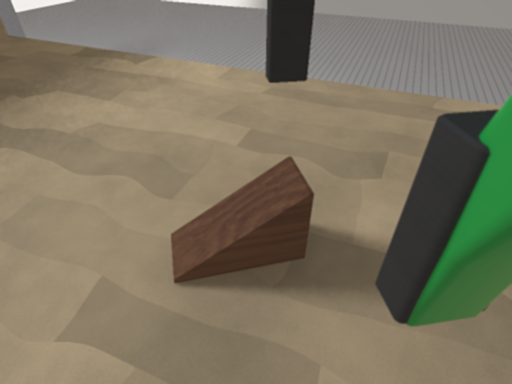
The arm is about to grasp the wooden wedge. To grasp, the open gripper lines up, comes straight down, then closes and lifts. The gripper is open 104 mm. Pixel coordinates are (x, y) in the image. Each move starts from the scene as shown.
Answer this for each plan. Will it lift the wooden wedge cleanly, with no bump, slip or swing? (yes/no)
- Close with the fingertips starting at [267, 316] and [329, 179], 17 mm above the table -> no
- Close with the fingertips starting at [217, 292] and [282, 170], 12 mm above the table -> yes
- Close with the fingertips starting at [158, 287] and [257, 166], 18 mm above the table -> no
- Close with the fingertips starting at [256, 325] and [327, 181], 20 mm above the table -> no
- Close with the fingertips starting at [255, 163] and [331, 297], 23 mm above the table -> yes
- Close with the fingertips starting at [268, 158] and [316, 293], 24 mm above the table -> yes
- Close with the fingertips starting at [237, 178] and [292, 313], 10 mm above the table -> yes
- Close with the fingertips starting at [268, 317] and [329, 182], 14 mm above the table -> no
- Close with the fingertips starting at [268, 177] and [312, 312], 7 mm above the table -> yes
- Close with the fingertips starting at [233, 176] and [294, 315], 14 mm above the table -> yes
